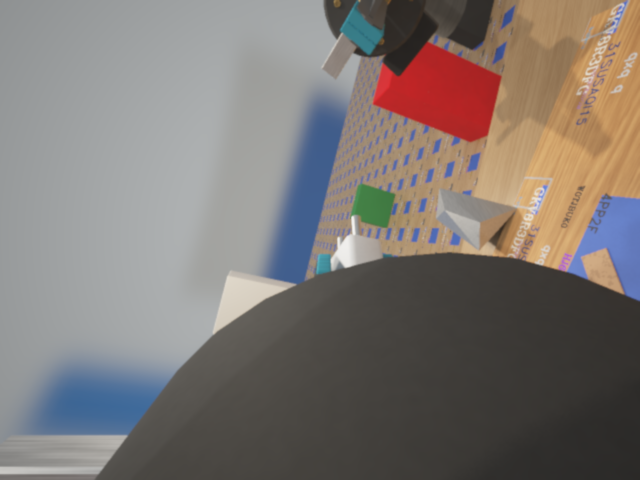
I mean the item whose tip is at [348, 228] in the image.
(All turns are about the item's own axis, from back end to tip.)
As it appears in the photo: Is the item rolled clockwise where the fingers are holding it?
yes

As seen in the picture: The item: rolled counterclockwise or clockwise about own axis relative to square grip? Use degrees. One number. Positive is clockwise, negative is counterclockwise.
20

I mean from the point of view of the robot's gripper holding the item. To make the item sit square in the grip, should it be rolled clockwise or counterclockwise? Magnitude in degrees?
counterclockwise, 20°

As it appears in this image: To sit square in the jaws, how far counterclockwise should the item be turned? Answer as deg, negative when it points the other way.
20
